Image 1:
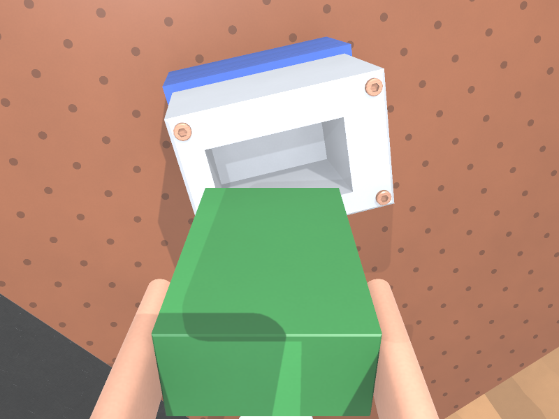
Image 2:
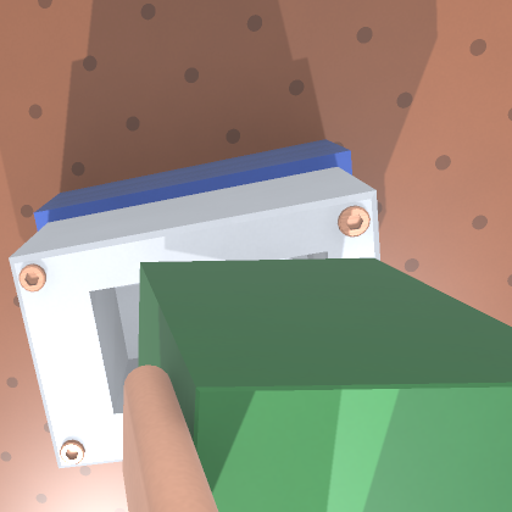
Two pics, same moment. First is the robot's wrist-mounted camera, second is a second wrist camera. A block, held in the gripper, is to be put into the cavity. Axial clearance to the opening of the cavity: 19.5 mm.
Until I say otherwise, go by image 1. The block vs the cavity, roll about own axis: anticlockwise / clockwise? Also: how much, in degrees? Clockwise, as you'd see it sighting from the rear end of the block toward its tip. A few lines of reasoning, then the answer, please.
Across its tip, its midline runs from x=209, y=218 to x=335, y=218
Matched to the cavity, that would run from x=211, y=228 to x=335, y=207
So it's rolled about 11° clockwise
So: Clockwise, 11°
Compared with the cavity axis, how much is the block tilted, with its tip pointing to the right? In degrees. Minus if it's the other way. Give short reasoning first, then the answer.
Tip at x=272, y=218
50 mm back along its center line: x=269, y=304
If it were straight, that would be at x=298, y=300
The difference has a component of 28.8 px to the left
At about 3.64 px/mm, that's 28.8 / 3.64 = 7.9 mm
Its rear end leans asin(7.9 / 50) = 9° that way, so its tip points to the right
So: 9
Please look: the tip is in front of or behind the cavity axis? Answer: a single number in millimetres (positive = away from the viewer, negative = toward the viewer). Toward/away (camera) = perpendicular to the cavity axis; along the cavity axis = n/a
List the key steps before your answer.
Image 1: tip at x=272, y=218, cavity at x=282, y=172
Image 2: tip at x=251, y=319, cavity at x=213, y=338
Let g be the gap along the axis, d the offset away from image 1's camera, and s the offset to the right in image 1
s ≈ -10.4 mm
In image 1 it looks 14.1 mm out along the axis: 0.39 g + 0.92 d + 0.07 s = 14.1
In image 2 it looks -3.5 mm out along the axis: 0.31 g - 0.92 d + 0.22 s = -3.5
Solving: g = 19.5 mm, d = 7.9 mm
So: 7.9
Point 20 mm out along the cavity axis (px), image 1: x=291, y=191
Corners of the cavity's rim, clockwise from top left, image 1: x=204, y=149, x=343, y=117, x=352, y=191, x=225, y=223
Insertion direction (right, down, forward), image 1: [-0.16, -0.43, 0.89]
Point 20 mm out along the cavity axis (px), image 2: x=214, y=366
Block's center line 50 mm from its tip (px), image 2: x=325, y=406
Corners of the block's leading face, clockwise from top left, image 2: x=141, y=263, x=371, y=259, x=355, y=372, x=139, y=375
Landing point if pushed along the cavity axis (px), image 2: x=246, y=296
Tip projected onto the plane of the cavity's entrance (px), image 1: x=265, y=197
